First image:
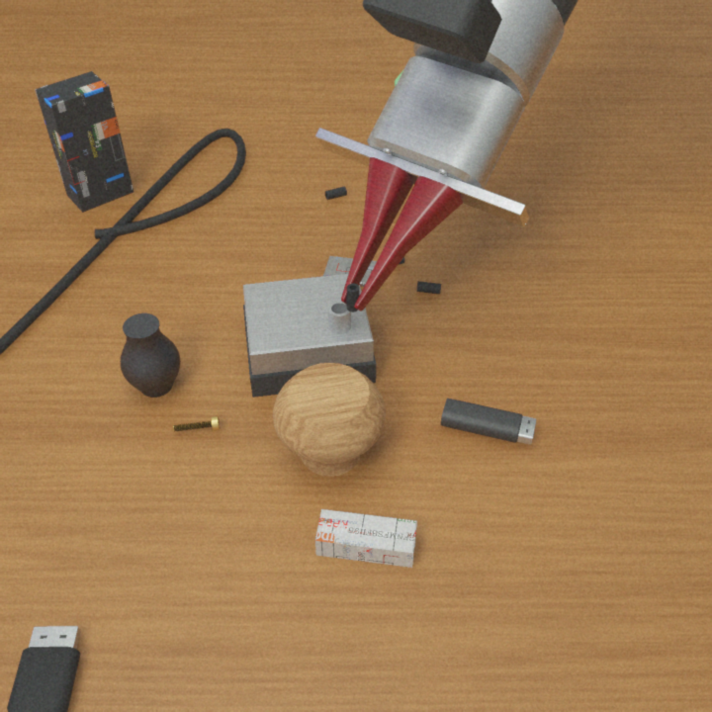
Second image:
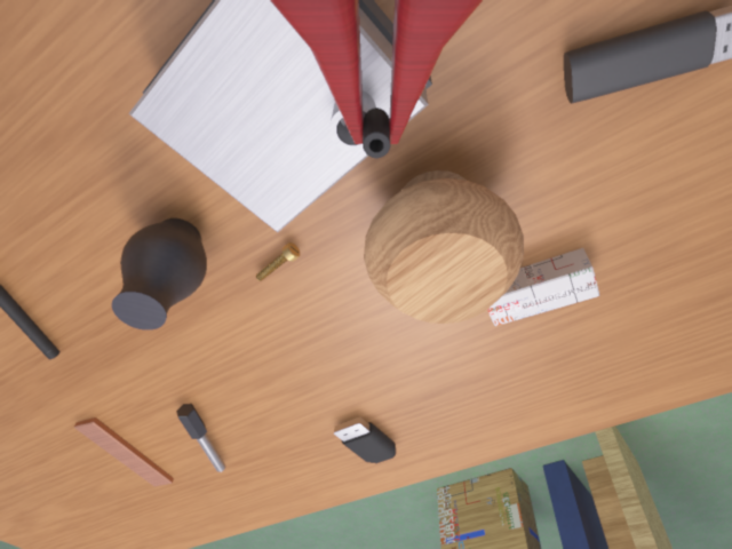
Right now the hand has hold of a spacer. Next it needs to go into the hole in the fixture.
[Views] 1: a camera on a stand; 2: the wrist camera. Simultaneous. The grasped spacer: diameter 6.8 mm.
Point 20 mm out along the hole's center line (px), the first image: (338, 280)
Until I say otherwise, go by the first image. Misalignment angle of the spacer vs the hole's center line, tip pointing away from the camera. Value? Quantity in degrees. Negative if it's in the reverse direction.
1
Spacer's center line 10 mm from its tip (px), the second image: (376, 137)
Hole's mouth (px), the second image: (352, 130)
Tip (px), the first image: (352, 307)
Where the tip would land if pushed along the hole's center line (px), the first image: (352, 309)
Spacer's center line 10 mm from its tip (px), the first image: (352, 294)
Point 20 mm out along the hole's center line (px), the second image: (347, 166)
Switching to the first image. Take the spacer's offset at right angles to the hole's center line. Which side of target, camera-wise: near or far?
Near.
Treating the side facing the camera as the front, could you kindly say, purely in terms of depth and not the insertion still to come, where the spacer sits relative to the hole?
In front of it
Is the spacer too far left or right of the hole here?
right
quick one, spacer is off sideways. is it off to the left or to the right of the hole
to the right
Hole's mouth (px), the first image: (339, 308)
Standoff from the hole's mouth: 1 mm
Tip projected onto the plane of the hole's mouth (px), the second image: (376, 118)
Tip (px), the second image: (376, 120)
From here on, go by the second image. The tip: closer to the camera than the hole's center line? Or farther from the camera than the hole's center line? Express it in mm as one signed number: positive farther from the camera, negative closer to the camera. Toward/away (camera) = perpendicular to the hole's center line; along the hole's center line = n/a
-4
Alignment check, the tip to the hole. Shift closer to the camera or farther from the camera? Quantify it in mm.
Farther, 4 mm
